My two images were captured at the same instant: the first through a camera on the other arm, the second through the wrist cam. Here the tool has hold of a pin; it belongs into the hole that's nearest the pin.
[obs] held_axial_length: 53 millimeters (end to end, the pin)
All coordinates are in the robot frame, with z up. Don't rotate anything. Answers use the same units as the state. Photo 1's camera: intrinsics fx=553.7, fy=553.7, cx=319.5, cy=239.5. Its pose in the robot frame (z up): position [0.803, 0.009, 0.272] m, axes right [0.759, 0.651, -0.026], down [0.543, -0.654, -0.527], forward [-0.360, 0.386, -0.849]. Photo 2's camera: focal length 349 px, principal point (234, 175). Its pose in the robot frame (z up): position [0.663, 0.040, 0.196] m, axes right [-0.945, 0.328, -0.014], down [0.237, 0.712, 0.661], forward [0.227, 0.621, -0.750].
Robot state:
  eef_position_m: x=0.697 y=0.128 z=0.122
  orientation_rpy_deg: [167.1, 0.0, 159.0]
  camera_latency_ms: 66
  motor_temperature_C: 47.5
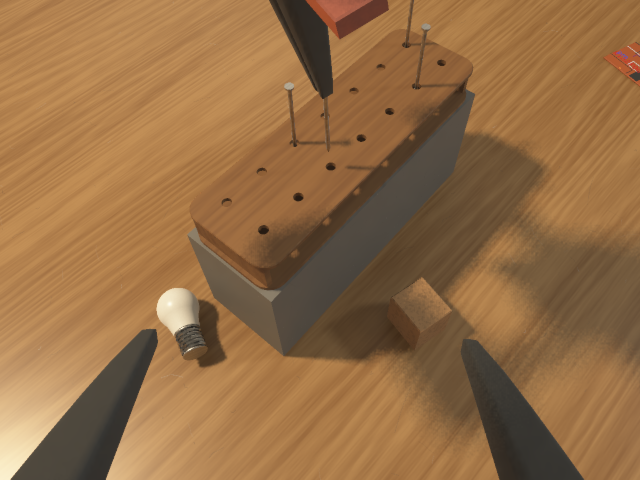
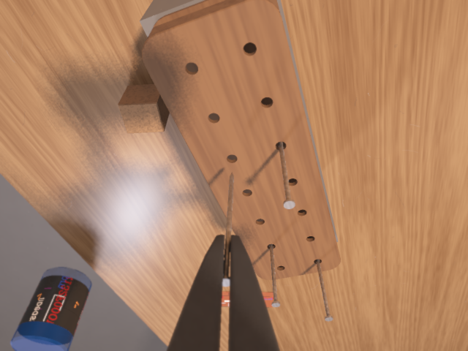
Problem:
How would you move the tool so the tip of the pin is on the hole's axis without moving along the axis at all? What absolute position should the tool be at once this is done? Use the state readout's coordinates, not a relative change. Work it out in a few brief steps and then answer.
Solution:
Now at x=0.697 y=0.128 z=0.122
Move by x=0.001 y=0.001 z=0.000
x: 0.697 + 0.001 = 0.698
y: 0.128 + 0.001 = 0.129
z: 0.122 + 0.000 = 0.122
Final answer: x=0.698 y=0.129 z=0.122
